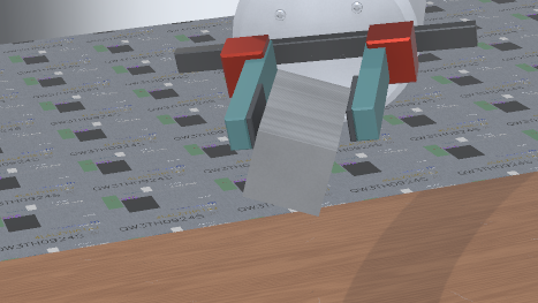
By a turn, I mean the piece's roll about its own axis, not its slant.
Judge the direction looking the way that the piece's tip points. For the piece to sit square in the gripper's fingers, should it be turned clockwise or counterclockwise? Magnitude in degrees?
clockwise, 22°
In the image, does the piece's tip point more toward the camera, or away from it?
toward
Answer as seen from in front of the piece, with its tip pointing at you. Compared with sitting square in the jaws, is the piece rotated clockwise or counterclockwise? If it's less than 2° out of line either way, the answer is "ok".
clockwise
